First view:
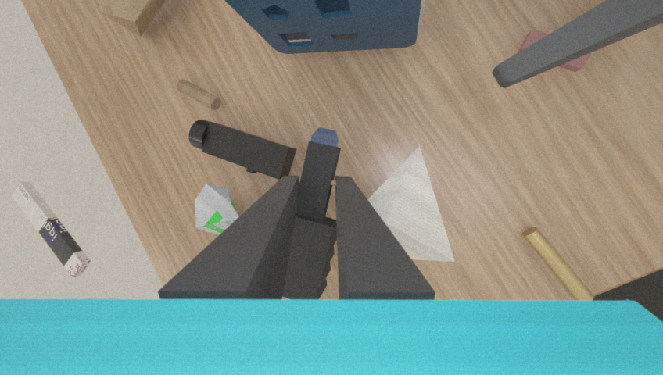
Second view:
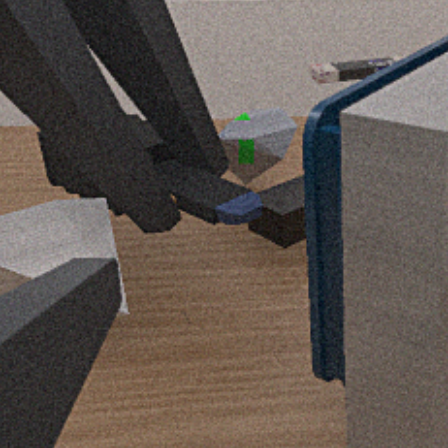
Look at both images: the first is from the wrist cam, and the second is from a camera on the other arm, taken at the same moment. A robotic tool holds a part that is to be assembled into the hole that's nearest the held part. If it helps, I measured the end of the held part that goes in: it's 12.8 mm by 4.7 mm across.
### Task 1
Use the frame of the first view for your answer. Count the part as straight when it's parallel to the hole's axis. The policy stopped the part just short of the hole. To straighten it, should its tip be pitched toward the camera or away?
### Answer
Its tip should be pitched away from the camera.
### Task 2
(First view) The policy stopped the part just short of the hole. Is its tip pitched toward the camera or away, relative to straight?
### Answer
Its tip is pitched toward the camera.
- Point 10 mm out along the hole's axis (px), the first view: (344, 59)
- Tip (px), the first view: (328, 129)
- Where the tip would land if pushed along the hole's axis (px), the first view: (333, 36)
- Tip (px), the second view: (252, 215)
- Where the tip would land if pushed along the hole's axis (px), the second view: (394, 253)
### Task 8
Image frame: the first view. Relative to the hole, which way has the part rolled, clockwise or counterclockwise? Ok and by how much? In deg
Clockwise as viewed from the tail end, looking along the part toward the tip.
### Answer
Clockwise, 0.2 deg
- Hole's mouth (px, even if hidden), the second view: (383, 265)
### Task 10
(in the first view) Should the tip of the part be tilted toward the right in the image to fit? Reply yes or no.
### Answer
no
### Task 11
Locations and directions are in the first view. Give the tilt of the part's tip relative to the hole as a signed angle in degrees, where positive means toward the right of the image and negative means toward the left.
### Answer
+9.6°
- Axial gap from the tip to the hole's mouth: 41.3 mm
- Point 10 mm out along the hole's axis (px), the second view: (345, 254)
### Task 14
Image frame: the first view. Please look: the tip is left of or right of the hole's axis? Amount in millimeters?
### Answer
Left, 5.4 mm
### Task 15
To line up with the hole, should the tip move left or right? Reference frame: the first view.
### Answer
Right
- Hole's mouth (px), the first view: (345, 36)
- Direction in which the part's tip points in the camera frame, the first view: [0.22, -0.97, -0.08]
